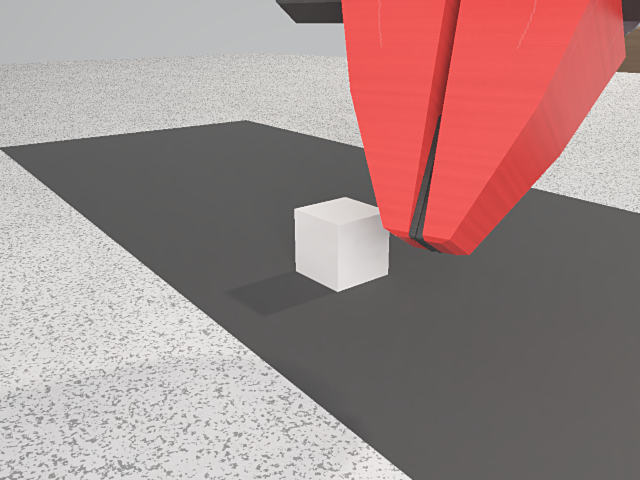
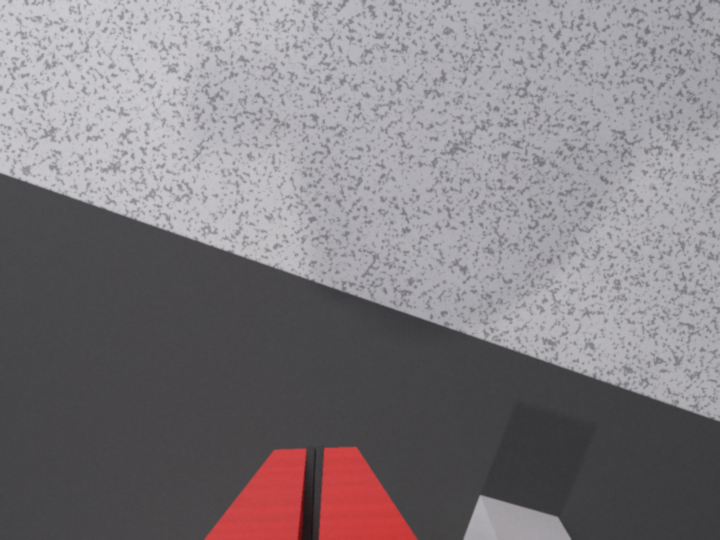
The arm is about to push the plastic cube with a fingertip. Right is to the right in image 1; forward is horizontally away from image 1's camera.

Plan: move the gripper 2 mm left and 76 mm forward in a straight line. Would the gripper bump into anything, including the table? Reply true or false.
false
